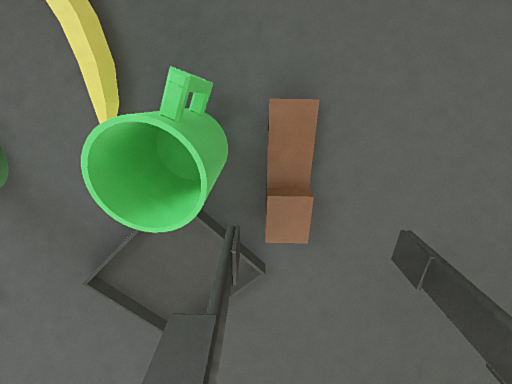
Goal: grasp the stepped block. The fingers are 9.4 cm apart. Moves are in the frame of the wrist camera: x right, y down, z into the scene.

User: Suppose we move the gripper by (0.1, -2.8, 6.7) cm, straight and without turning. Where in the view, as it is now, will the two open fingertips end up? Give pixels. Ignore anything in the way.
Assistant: (246, 193) and (349, 196)

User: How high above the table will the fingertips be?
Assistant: 4.2 cm

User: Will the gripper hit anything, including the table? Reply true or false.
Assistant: false

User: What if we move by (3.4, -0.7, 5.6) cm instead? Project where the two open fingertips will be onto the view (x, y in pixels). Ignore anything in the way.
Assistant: (284, 217) and (392, 220)

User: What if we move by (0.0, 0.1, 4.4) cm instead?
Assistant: (244, 229) and (360, 232)

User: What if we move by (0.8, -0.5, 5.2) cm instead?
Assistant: (254, 220) and (365, 223)

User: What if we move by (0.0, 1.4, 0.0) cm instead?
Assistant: (240, 262) and (395, 267)
